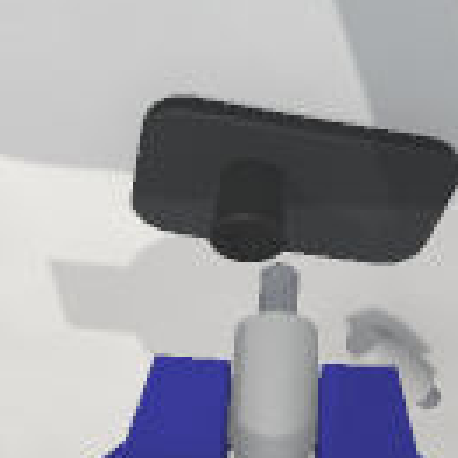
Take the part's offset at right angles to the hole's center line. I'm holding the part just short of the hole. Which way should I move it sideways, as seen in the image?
Left.
